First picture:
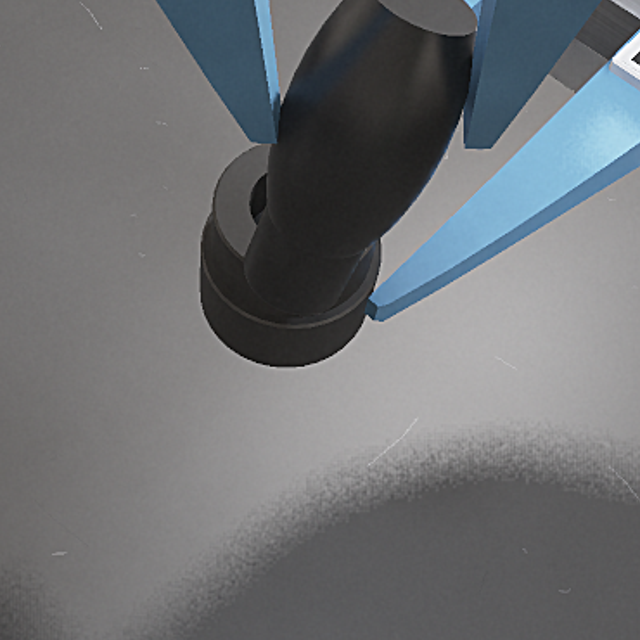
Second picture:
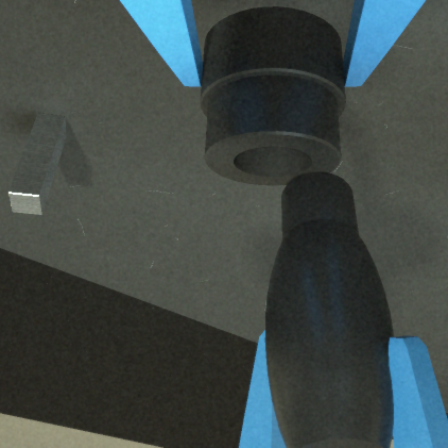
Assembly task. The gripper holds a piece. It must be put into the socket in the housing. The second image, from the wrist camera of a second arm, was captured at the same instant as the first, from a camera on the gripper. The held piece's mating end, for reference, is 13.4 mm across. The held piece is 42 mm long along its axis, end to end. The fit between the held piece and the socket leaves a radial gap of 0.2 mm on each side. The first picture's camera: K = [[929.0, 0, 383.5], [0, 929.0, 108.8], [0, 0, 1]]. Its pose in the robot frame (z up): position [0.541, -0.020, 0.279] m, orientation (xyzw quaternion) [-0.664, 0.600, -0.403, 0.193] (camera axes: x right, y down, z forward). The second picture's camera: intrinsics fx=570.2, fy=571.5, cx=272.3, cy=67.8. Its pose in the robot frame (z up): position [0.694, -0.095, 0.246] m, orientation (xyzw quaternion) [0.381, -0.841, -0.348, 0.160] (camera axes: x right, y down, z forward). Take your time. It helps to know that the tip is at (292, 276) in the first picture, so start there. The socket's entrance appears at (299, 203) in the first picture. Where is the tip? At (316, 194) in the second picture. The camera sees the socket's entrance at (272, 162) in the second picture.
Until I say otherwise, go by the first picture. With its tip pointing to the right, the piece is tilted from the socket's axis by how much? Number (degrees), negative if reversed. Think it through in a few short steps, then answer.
Tip at (292, 276)
30 mm back along its center line: (379, 93)
If it were straight, that would be at (315, 130)
The difference has a component of 59.3 px to the right
At about 9.29 px/mm, that's 59.3 / 9.29 = 6.4 mm
Its rear end leans asin(6.4 / 30) = 12° that way, so its tip points to the left
So: -12
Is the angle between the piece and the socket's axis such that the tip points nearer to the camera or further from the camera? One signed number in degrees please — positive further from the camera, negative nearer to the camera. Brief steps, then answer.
Tip at (292, 276)
30 mm back along its center line: (379, 93)
If it were straight, that would be at (315, 130)
The difference has a component of 57.4 px further from the camera
At about 7.05 px/mm, that's 57.4 / 7.05 = 8.1 mm
Its rear end leans asin(8.1 / 30) = 16° that way, so its tip points nearer to the camera
So: -16
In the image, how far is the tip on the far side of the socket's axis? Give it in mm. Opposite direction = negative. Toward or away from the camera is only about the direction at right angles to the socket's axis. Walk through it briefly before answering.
The first picture: tip at (292, 276), socket at (299, 203)
The second picture: tip at (316, 194), socket at (272, 162)
Let g be the gap along the axis, d the offset away from the first picture's camera, and s the offset to the right in the first picture
s ≈ 0.6 mm
In the first picture it looks -9.3 mm out along the axis: 0.57 g + 0.82 d = -9.3
In the second picture it looks 5.9 mm out along the axis: 0.93 g - 0.3 d - 0.23 s = 5.9
Solving: g = 2.3 mm, d = -13.0 mm
So: -13.0
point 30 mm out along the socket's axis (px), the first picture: (321, 56)
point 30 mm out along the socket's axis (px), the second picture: (272, 355)
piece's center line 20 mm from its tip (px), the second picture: (325, 294)
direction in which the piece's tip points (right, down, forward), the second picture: [-0.01, -0.62, 0.78]
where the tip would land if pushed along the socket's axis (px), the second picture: (316, 182)
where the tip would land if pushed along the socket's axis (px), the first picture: (290, 285)
